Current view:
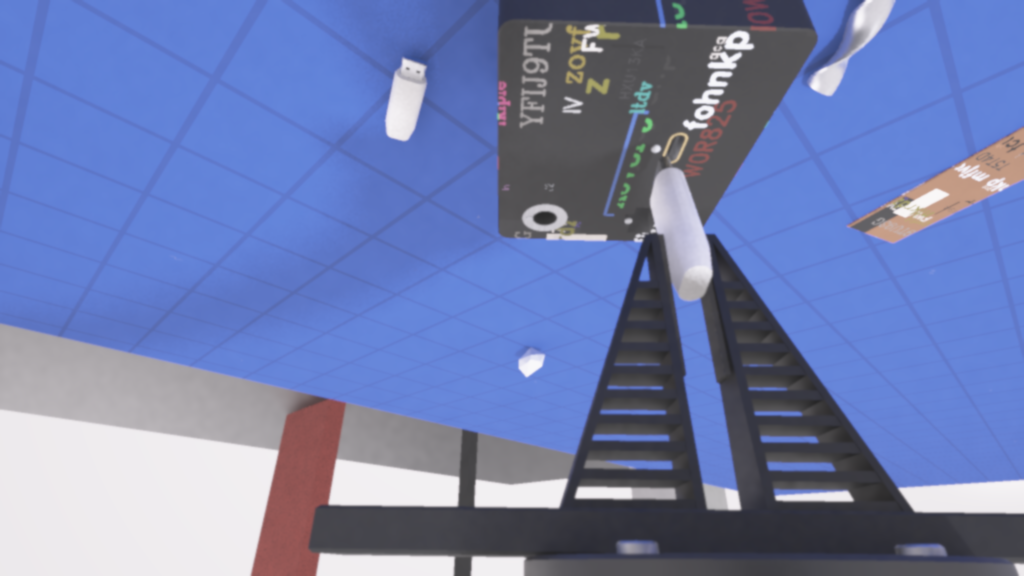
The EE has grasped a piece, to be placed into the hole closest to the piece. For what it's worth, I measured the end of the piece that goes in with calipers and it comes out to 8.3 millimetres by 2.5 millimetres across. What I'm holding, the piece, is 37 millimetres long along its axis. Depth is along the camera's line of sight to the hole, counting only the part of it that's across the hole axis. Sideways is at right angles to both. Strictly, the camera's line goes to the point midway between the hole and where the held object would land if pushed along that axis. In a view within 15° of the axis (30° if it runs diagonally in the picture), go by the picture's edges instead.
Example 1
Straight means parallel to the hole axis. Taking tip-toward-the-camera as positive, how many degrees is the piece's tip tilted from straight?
-16 degrees
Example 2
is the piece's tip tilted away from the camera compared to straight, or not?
yes
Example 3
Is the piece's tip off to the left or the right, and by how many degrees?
The left, 4°
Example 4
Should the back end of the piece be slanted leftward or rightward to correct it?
It should be slanted leftward.
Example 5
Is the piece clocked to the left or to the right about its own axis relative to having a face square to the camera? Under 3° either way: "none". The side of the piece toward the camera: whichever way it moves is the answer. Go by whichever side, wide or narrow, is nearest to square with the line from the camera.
Right
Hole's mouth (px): (674, 148)
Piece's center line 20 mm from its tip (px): (677, 225)
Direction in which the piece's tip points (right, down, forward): [0.05, -0.71, 0.71]
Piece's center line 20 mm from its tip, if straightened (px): (672, 245)
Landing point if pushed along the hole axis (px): (657, 148)
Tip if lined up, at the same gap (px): (678, 171)
